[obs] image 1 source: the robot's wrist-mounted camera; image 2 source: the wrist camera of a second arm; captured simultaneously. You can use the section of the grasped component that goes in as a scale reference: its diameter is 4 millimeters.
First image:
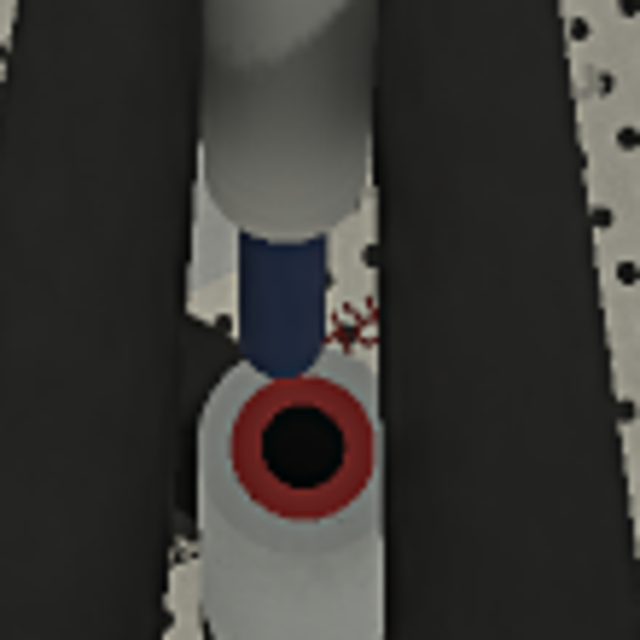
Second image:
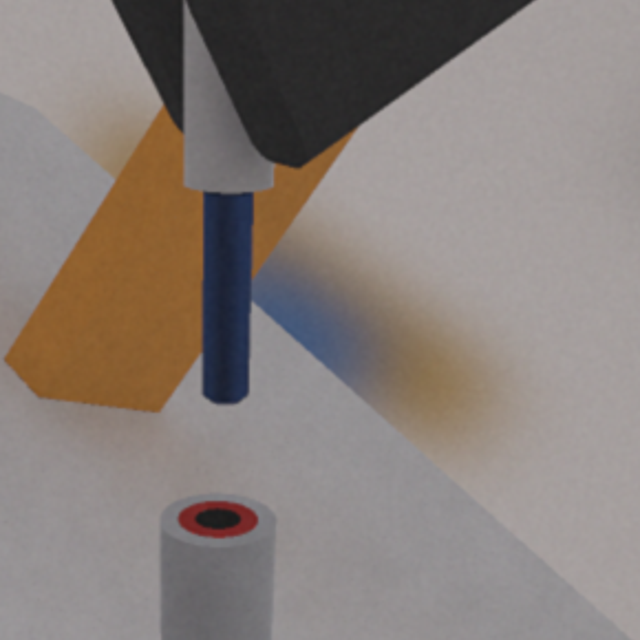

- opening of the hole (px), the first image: (303, 446)
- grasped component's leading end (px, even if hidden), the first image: (281, 342)
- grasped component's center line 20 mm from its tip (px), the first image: (286, 140)
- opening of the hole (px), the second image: (218, 519)
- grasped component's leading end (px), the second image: (225, 399)
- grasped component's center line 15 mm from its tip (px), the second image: (228, 222)
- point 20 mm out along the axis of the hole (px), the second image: (221, 303)
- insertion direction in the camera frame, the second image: [0.00, 0.92, 0.40]
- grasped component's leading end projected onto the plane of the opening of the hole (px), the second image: (223, 524)
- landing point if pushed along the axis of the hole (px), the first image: (279, 443)

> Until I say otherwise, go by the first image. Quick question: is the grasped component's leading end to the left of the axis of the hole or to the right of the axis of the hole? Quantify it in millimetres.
1.2 mm left

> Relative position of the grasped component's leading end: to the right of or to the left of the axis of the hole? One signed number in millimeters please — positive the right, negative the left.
-1.2

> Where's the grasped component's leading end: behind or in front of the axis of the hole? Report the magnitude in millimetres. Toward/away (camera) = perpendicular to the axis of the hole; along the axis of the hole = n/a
0.1 mm behind

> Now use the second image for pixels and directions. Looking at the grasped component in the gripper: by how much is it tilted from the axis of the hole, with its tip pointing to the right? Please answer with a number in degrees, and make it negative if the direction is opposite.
0.0
